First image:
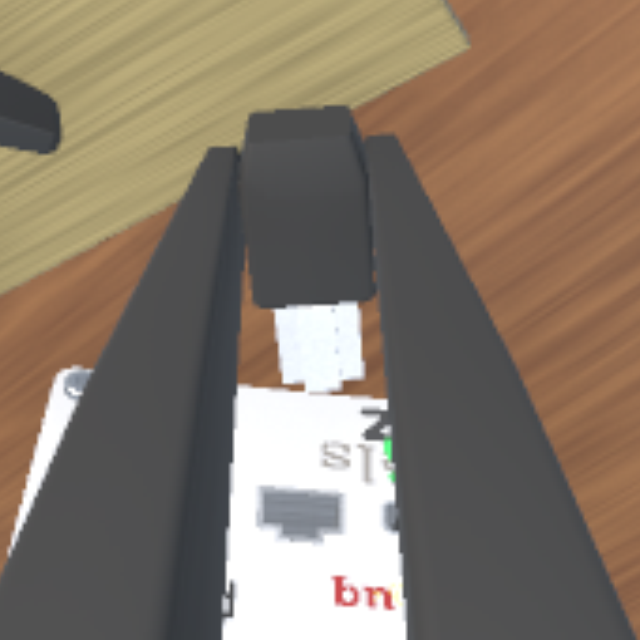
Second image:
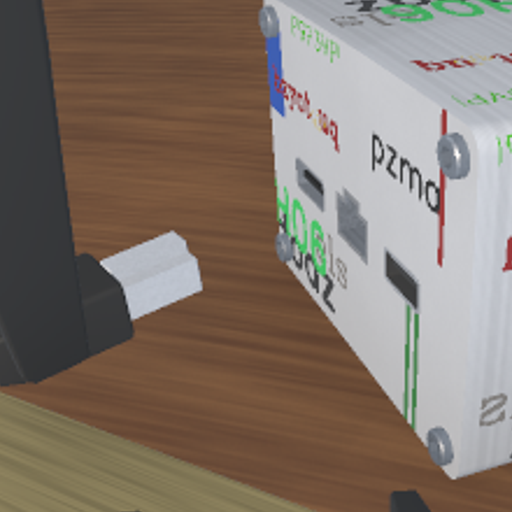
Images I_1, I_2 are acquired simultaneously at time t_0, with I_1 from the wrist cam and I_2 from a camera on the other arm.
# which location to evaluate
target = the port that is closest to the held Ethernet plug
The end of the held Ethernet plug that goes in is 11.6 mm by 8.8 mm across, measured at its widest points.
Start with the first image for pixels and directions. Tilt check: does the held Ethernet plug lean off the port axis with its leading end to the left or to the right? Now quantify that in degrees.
12° right
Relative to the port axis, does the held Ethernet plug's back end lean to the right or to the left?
left
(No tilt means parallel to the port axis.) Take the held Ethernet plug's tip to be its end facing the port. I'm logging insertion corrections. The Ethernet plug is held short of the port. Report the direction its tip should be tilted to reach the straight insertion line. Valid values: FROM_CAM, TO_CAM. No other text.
FROM_CAM
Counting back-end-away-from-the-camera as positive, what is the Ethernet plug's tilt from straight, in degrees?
2 degrees
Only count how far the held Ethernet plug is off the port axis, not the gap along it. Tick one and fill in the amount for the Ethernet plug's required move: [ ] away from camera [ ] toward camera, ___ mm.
Away from camera, 0.9 mm
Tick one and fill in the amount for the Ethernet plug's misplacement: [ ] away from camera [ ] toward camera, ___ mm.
Toward camera, 0.9 mm
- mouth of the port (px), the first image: (300, 510)
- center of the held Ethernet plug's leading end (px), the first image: (323, 368)
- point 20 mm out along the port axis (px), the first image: (315, 425)
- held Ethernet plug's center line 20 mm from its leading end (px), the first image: (311, 253)
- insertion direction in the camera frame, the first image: [-0.11, 0.85, 0.52]
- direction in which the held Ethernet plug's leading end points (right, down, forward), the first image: [0.09, 0.88, 0.46]
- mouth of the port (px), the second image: (351, 227)
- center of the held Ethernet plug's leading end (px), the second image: (185, 261)
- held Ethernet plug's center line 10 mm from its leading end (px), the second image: (136, 282)
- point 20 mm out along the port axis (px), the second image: (251, 249)
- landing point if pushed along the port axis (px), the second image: (352, 224)
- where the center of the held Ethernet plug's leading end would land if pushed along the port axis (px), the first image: (298, 513)
